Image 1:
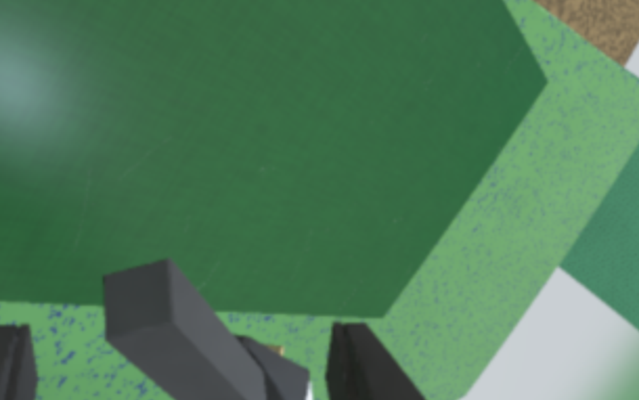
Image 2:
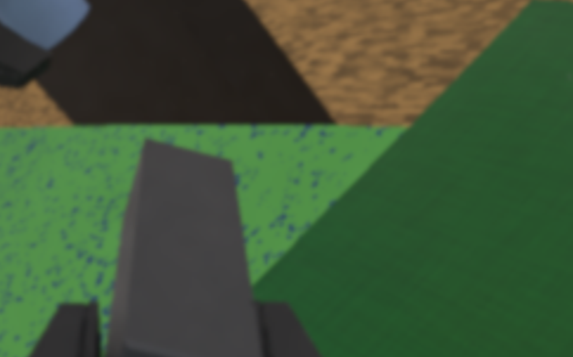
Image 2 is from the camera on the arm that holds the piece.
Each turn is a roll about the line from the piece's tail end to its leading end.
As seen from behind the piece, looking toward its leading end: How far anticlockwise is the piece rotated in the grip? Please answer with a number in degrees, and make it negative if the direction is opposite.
-16
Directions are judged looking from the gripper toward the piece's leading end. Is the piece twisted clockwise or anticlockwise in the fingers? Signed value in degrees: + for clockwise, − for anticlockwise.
16
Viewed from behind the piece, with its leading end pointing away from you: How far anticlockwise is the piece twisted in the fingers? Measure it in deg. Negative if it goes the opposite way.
-16
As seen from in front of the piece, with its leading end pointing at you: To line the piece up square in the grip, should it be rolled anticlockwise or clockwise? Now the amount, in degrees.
clockwise, 16°
